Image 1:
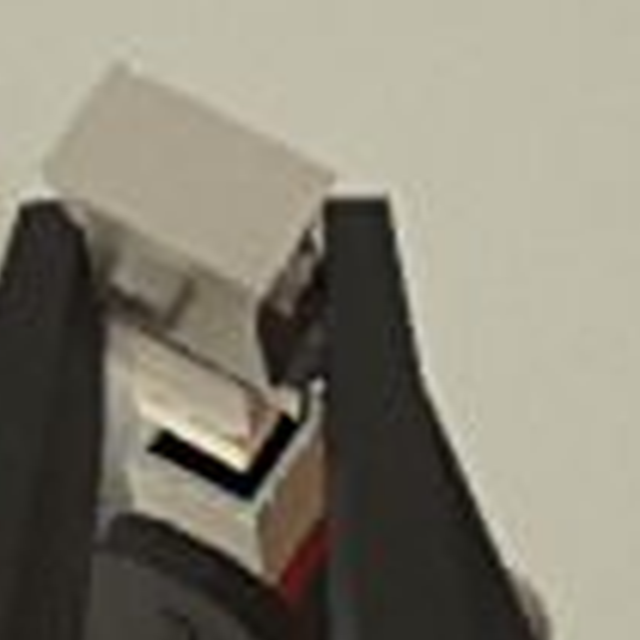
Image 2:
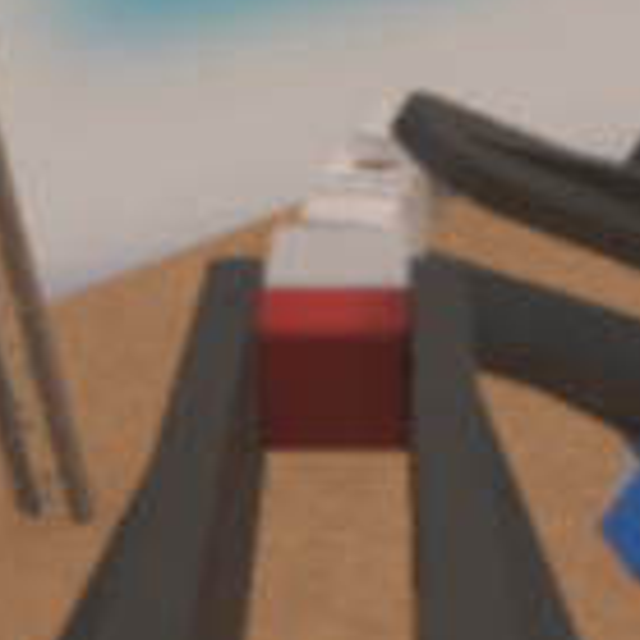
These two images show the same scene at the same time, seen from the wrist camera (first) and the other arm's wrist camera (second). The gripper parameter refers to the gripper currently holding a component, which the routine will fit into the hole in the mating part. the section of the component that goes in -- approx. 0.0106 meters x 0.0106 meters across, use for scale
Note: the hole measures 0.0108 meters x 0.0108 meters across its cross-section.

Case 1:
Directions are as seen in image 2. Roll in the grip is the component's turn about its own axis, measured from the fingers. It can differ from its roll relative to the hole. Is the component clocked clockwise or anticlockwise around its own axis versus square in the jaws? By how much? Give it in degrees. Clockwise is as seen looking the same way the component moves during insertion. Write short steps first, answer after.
Across its leading end, its midline runs from (304, 257) to (383, 263)
Square in the fingers, that would run from (310, 238) to (377, 282)
So it's rolled about 31° clockwise
Answer: clockwise, 31°
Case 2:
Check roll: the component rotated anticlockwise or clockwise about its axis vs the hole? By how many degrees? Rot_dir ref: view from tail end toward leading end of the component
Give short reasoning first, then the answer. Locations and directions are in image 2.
Across its leading end, its midline runs from (304, 257) to (383, 263)
Matched to the hole, that would run from (304, 257) to (383, 263)
So it's rolled about 0°
Answer: 0°
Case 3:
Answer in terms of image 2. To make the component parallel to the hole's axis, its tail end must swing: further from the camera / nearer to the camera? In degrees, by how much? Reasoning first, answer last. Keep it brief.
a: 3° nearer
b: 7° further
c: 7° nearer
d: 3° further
Leading end at (343, 260)
30 mm back along its center line: (390, 194)
If it were straight, that would be at (351, 162)
The difference has a component of 26.3 px further from the camera
At about 6.93 px/mm, that's 26.3 / 6.93 = 3.8 mm
Its tail end leans asin(3.8 / 30) = 7° that way, so its leading end points nearer to the camera
Answer: c
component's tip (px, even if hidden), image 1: (224, 398)
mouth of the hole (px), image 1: (229, 430)
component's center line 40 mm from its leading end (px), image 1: (195, 221)
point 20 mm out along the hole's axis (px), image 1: (210, 311)
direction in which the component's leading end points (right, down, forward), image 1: [0.02, 0.39, 0.92]
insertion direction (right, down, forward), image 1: [0.06, 0.59, 0.81]
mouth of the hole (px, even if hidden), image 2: (342, 282)
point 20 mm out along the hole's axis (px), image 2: (347, 210)
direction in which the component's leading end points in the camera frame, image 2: [-0.18, 0.30, -0.94]
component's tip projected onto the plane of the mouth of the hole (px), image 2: (342, 282)
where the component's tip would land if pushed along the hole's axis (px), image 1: (229, 430)
